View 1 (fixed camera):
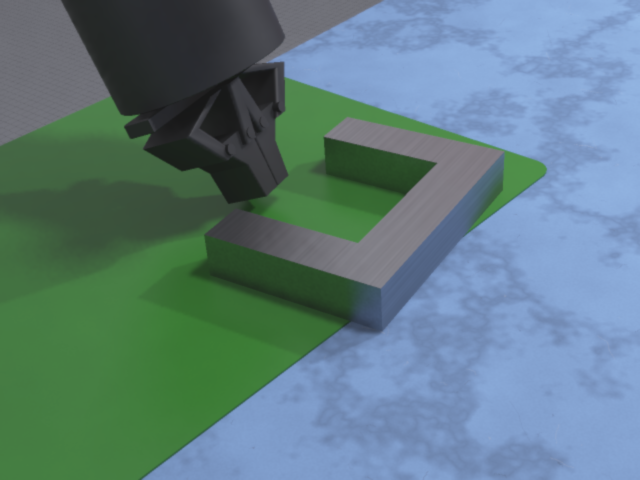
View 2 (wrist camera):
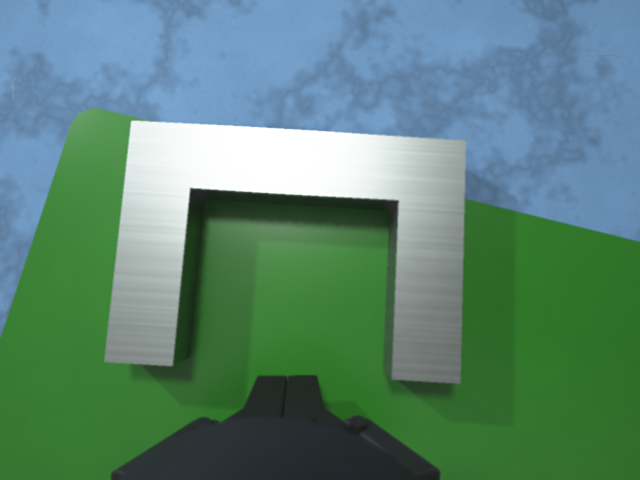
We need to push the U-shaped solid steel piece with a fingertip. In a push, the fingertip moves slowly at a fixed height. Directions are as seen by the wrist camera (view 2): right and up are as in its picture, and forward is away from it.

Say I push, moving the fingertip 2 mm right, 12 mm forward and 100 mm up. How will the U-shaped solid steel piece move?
It slides along with almost no turn.

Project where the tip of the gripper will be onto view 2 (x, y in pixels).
(297, 107)

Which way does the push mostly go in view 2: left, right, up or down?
up

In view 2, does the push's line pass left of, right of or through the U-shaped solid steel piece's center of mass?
Through it
